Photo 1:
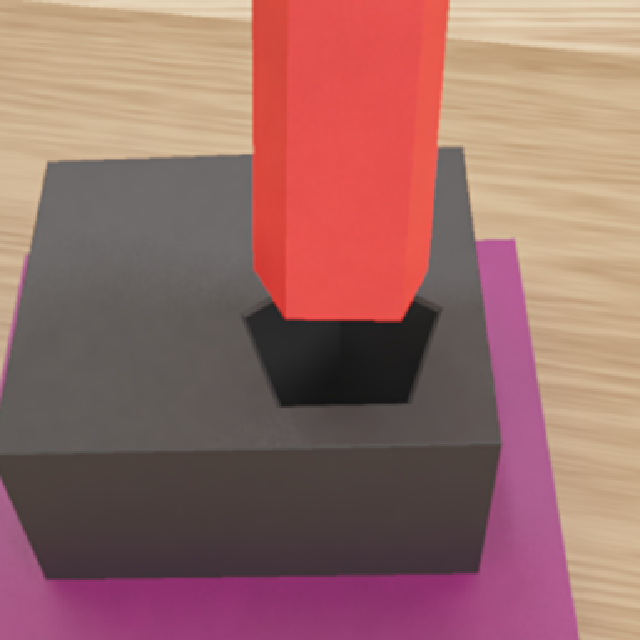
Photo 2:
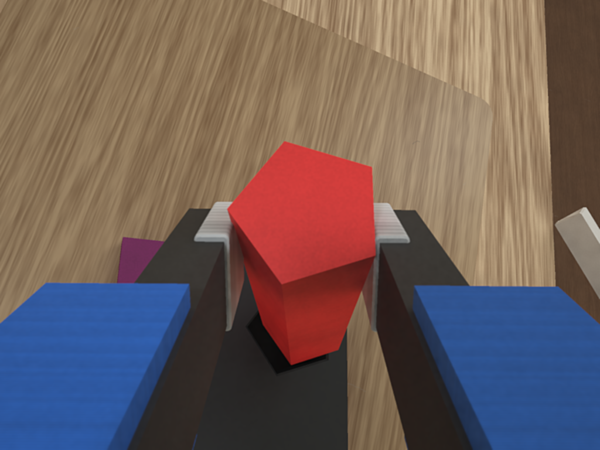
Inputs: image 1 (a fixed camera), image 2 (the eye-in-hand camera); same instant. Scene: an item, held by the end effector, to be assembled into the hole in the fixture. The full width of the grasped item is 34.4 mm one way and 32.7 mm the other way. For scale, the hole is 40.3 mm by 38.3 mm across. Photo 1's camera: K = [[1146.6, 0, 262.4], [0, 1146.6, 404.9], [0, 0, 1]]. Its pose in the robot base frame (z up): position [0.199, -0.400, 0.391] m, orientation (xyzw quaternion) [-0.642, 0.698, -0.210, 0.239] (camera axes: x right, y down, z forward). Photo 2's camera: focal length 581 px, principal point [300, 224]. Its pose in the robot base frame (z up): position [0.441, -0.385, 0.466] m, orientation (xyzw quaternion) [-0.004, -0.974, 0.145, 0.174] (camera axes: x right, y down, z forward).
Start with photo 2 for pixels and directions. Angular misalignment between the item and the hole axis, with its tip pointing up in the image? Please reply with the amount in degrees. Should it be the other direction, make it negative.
-10.2

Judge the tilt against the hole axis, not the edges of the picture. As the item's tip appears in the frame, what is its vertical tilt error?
Tip tilted down

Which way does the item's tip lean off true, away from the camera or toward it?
Away

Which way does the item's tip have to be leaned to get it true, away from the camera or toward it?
Toward

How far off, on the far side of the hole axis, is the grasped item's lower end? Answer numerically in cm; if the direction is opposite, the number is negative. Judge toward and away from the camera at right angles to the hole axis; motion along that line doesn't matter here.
0.01
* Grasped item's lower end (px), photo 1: [341, 282]
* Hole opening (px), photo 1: [341, 335]
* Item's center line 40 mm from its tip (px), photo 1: [348, 78]
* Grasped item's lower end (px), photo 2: [304, 325]
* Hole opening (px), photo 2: [292, 329]
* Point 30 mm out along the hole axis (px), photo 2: [315, 320]
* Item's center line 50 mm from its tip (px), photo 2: [305, 297]
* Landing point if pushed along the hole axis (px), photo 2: [292, 329]
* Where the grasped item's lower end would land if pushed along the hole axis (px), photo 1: [341, 335]
